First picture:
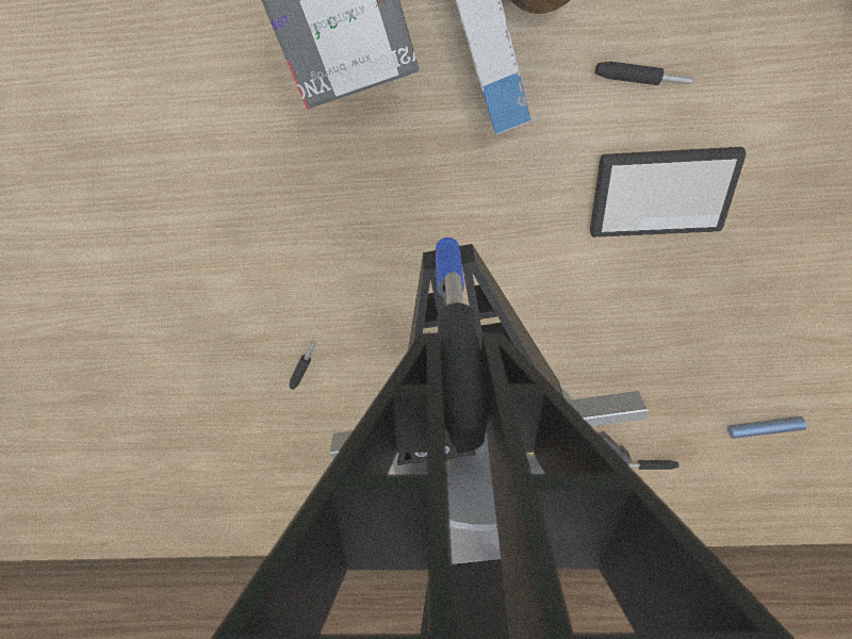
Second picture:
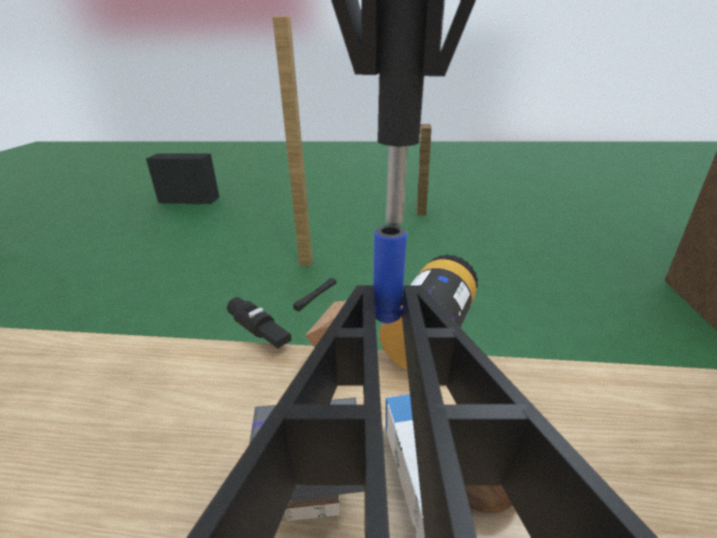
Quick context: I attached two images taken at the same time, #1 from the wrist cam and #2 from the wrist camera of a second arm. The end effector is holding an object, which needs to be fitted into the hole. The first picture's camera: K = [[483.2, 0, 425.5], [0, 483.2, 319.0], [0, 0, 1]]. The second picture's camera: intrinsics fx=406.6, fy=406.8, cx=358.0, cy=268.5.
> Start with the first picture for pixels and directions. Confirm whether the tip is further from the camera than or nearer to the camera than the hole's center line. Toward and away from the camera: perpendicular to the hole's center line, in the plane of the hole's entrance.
nearer
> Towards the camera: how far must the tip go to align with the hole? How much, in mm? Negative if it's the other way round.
-3.3
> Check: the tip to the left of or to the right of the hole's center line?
right
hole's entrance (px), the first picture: (450, 287)
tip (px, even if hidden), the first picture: (452, 277)
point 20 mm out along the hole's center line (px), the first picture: (454, 333)
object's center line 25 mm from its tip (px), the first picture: (458, 337)
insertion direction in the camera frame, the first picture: [0.00, -0.58, 0.82]
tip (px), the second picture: (394, 222)
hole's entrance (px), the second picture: (390, 231)
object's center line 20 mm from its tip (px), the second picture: (398, 131)
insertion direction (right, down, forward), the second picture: [0.00, 0.87, 0.50]
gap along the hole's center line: 0.6 mm
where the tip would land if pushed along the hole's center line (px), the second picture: (394, 225)
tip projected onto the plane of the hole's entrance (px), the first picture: (452, 276)
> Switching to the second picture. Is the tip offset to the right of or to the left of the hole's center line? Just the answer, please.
right
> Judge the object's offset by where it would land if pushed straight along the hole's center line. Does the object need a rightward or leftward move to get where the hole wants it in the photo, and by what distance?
Leftward, 0.7 mm
